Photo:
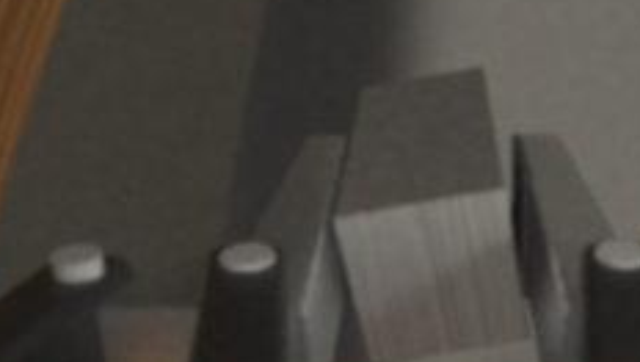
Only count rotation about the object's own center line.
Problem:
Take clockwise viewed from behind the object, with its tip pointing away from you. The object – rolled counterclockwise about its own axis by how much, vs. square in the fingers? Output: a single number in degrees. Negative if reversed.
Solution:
10.3
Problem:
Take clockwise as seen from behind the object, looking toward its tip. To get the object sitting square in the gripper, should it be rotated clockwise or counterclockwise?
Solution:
Clockwise
